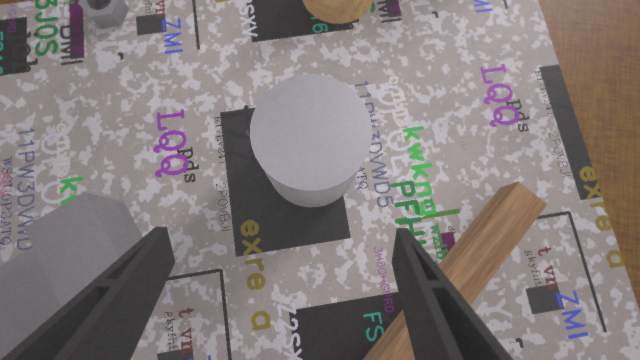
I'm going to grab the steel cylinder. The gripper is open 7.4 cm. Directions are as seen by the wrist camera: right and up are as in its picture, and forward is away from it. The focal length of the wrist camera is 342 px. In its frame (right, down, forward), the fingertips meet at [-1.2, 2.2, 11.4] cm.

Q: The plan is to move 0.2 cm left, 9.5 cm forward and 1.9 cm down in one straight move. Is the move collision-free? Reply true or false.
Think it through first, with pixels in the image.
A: Path of the gripper's tip: [283, 245] to [296, 247]
Height above the table: 11.5 cm to 1.7 cm
Nothing is in the way.
Answer: true

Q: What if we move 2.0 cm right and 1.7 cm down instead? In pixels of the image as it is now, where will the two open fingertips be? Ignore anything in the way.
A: [230, 296] and [452, 297]

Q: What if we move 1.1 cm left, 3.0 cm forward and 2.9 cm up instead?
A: [177, 161] and [353, 163]

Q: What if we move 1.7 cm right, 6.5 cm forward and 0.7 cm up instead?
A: [258, 207] and [399, 208]

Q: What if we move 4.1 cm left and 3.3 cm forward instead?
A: [110, 230] and [283, 231]

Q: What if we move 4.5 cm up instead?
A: [171, 110] and [393, 113]

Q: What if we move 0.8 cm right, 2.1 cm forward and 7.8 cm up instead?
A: [216, 34] and [403, 37]
